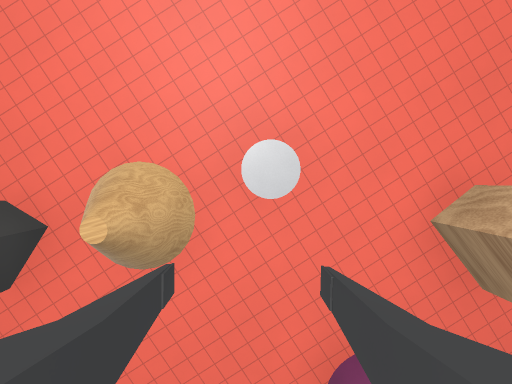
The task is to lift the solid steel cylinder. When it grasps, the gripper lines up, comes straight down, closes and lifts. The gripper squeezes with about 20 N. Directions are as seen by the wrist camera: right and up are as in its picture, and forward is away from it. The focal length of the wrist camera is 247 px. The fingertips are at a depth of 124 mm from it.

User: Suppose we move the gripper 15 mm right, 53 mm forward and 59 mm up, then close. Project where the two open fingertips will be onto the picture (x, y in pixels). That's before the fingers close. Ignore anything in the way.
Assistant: (220, 169) and (321, 172)

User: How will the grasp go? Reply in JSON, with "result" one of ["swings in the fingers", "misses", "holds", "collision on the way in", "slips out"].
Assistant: {"result": "holds"}

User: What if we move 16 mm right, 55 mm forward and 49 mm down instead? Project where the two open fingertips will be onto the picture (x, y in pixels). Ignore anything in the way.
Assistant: (222, 318) and (322, 319)

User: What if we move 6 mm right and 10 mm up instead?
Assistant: (186, 258) and (332, 261)

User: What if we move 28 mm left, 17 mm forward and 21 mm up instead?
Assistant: (134, 231) and (263, 233)

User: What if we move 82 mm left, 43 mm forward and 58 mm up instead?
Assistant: (73, 168) and (183, 171)
